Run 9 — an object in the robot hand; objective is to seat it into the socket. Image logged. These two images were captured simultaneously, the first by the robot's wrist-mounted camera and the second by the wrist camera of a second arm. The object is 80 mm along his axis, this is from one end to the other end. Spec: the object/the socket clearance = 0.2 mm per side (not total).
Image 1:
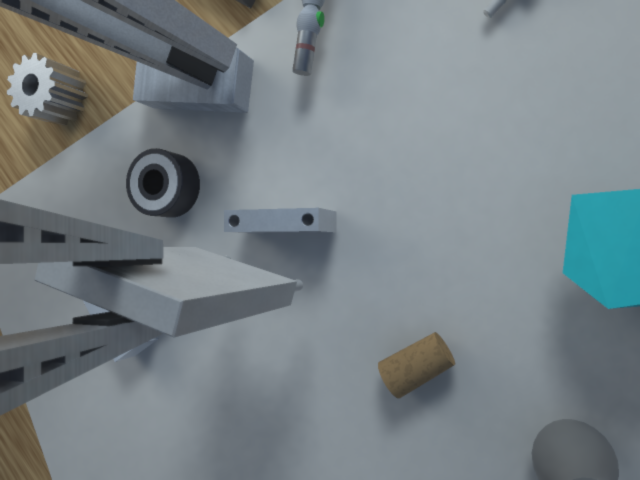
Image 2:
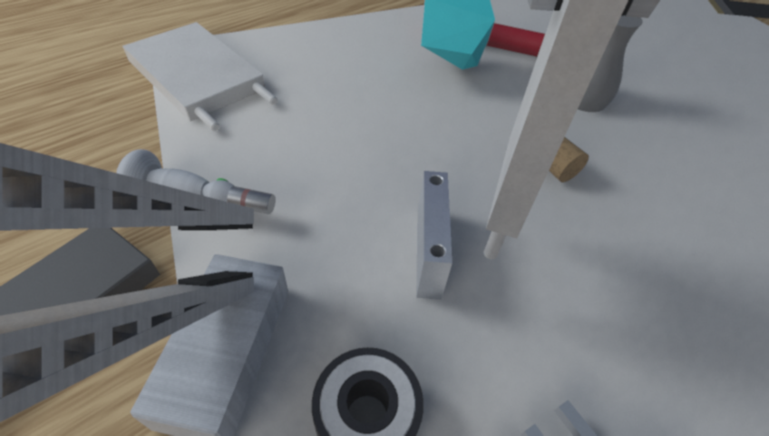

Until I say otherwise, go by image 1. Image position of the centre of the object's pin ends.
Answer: (262,272)
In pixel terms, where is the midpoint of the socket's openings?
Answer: (269,220)
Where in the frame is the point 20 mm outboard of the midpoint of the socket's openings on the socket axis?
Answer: (244,217)
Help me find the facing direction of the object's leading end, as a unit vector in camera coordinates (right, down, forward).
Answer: [0.33, 0.00, 0.94]
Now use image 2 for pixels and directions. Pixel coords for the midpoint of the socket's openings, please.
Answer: (436,212)
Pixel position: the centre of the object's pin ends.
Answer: (499,218)
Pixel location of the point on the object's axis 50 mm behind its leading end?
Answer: (554,76)
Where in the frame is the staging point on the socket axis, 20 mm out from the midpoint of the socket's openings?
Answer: (446,167)
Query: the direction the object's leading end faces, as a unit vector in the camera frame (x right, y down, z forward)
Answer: [-0.05, 0.64, 0.77]
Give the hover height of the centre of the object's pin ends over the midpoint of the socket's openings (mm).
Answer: 2.1 mm
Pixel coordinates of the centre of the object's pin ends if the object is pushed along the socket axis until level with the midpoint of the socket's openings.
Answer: (497,222)
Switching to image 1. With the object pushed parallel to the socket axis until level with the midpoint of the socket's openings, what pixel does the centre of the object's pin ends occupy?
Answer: (264,272)
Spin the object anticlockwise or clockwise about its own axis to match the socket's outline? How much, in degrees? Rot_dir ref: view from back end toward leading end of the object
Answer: anticlockwise, 16°
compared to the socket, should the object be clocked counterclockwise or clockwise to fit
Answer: counterclockwise
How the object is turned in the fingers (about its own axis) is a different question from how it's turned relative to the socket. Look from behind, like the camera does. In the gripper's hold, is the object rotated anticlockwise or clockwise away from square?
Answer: It's rotated clockwise by 16 degrees.
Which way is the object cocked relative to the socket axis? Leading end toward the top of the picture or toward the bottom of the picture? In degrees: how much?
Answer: 0°
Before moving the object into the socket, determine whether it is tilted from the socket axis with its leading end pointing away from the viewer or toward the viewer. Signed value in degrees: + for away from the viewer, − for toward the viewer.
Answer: 0
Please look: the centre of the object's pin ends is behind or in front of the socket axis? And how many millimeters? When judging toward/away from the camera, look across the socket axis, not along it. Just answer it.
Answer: behind, 2.1 mm
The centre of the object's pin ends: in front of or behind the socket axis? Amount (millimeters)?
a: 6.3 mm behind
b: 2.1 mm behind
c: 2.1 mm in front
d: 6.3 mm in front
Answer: b
